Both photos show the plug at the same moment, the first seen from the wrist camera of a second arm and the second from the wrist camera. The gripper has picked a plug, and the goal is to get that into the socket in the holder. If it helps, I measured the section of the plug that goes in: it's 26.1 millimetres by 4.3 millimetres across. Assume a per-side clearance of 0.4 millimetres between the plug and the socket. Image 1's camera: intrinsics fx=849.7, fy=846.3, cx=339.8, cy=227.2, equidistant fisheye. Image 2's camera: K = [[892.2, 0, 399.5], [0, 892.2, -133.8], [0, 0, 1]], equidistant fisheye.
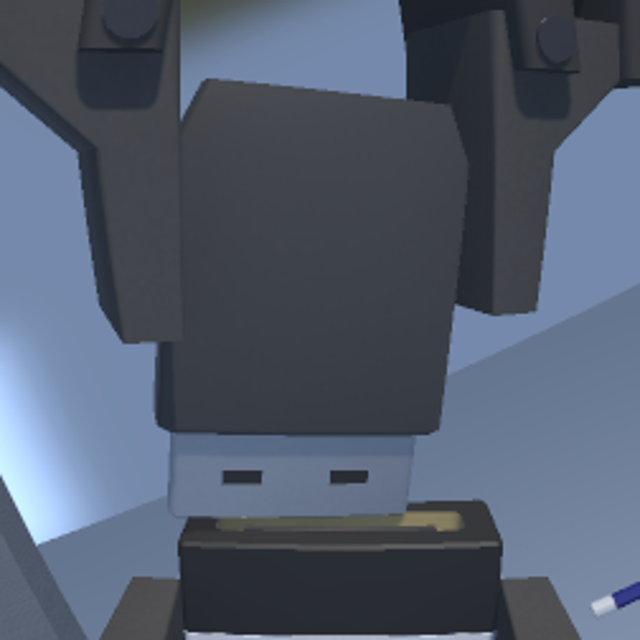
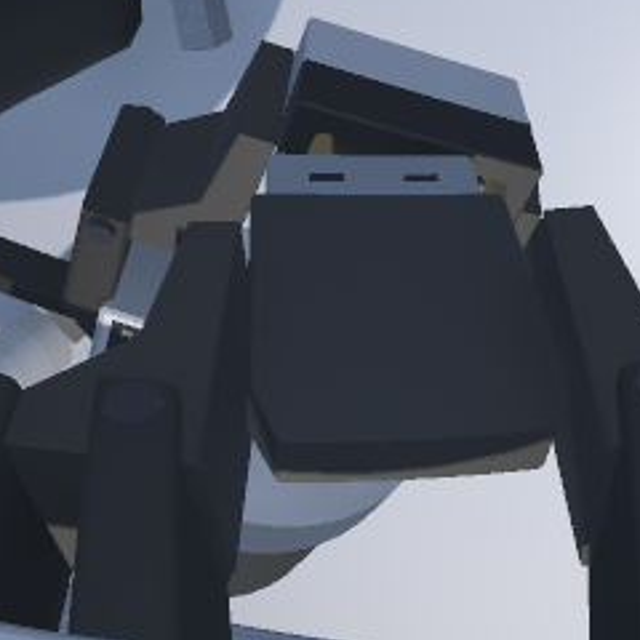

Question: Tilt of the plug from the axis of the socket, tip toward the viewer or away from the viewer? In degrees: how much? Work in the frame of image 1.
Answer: 0°
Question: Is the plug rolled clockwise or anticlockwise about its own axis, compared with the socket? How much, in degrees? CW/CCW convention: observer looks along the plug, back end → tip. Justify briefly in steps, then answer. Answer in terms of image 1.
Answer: Across its tip, its midline runs from (168, 509) to (402, 507)
Matched to the socket, that would run from (170, 497) to (408, 520)
So it's rolled about 15° anticlockwise
=> Anticlockwise, 15°
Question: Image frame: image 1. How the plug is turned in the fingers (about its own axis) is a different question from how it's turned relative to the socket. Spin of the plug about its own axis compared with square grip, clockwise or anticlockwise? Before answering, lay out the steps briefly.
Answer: Across its tip, its midline runs from (168, 509) to (402, 507)
Square in the fingers, that would run from (170, 515) to (396, 502)
So it's rolled about 7° clockwise
=> Clockwise
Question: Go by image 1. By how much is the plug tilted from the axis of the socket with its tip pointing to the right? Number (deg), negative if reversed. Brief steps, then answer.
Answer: Tip at (288, 510)
30 mm back along its center line: (312, 237)
If it were straight, that would be at (285, 235)
The difference has a component of 27.5 px to the right
At about 9.86 px/mm, that's 27.5 / 9.86 = 2.8 mm
Its back end leans asin(2.8 / 30) = 5° that way, so its tip points to the left
=> -5
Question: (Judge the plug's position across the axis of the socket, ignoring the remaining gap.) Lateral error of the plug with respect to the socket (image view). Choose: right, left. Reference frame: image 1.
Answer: Left
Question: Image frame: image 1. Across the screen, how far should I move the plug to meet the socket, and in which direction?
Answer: 5.6 mm to the right
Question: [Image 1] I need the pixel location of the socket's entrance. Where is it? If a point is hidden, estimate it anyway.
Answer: (340, 522)
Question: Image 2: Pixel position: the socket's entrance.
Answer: (409, 174)
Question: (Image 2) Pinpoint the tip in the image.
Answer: (369, 167)
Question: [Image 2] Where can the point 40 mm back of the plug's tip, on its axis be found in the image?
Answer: (409, 420)
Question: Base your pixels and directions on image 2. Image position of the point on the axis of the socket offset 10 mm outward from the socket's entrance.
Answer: (412, 222)
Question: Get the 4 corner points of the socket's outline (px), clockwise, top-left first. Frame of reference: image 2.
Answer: (316, 130), (511, 184), (496, 212), (304, 160)
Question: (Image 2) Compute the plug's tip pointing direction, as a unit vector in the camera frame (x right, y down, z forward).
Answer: [-0.12, -0.32, 0.94]
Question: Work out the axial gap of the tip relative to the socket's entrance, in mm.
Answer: 1.3 mm
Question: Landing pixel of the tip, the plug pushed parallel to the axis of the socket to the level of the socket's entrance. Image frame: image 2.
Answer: (369, 161)
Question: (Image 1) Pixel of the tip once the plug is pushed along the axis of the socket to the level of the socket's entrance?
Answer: (288, 521)
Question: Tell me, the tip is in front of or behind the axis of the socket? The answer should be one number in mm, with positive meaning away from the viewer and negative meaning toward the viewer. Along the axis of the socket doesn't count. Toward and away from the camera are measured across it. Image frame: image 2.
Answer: -2.3
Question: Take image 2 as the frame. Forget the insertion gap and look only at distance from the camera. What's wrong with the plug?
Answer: Too close to the camera.
